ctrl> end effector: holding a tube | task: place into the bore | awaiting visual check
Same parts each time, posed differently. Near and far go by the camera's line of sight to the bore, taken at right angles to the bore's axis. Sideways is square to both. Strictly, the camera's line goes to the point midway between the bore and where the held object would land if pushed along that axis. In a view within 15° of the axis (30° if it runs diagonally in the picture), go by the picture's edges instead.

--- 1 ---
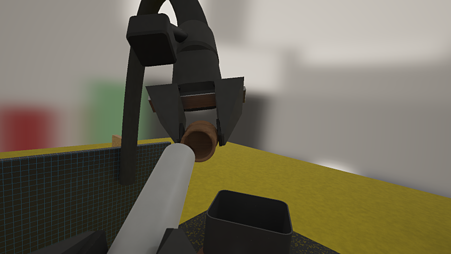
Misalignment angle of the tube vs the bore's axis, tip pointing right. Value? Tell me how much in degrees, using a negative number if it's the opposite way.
-5
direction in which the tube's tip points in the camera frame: [0.00, -0.41, 0.91]

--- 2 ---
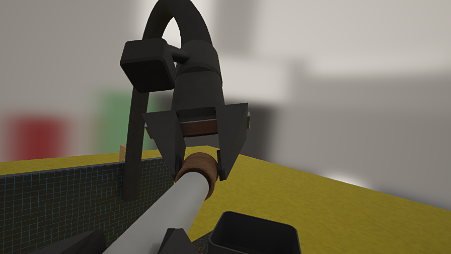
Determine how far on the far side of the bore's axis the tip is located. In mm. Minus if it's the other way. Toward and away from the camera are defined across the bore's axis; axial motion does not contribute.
0
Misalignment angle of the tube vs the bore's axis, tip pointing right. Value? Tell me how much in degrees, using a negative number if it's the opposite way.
+7
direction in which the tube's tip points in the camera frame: [0.13, -0.08, 0.99]

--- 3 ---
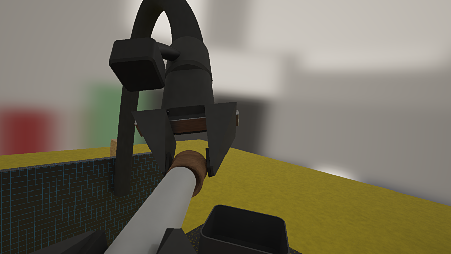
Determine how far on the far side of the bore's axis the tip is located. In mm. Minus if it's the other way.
-4
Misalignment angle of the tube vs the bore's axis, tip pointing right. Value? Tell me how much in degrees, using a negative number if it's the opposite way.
+2
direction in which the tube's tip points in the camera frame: [0.00, -0.14, 0.99]

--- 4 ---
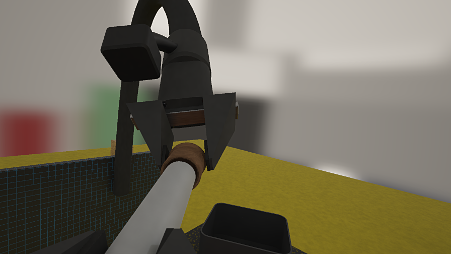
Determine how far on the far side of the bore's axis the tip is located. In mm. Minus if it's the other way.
0
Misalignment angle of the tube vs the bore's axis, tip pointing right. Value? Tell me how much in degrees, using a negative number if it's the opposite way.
0
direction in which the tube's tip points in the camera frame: [-0.01, -0.20, 0.98]

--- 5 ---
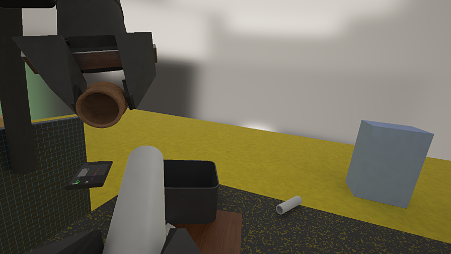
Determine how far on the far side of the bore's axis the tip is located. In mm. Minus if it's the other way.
+13
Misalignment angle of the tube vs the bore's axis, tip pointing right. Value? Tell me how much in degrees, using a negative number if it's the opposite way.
+2
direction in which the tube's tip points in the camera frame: [-0.30, -0.39, 0.87]
